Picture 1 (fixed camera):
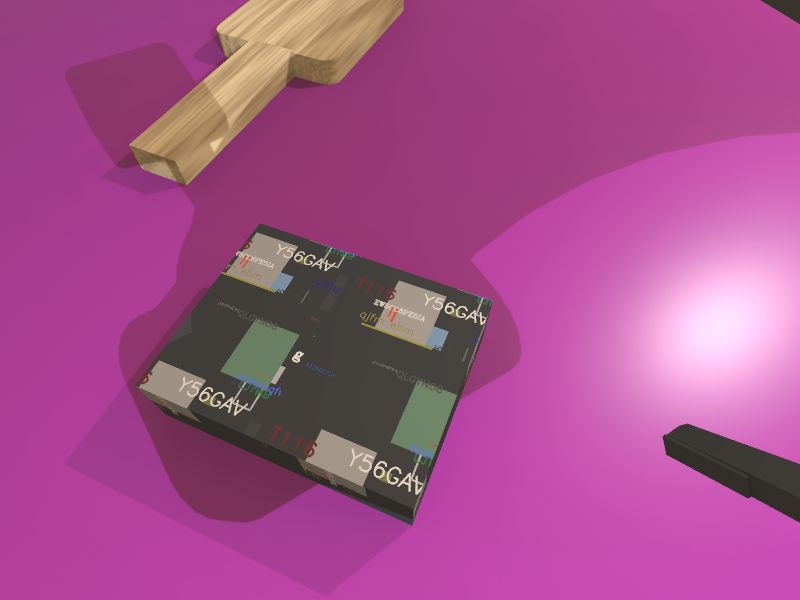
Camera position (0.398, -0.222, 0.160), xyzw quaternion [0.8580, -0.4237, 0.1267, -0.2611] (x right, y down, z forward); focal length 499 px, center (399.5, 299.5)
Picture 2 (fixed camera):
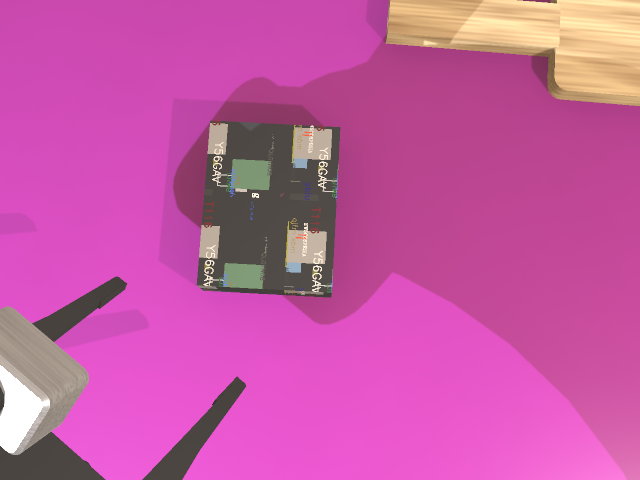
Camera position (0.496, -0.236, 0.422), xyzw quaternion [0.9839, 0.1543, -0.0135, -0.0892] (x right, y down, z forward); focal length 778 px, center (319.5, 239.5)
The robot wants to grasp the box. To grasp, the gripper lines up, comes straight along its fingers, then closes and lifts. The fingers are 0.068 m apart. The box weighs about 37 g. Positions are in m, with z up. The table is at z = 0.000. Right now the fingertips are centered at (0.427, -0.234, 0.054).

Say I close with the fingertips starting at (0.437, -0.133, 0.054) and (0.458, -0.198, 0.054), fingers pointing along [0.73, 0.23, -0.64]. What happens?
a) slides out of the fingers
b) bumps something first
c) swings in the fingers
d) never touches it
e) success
d
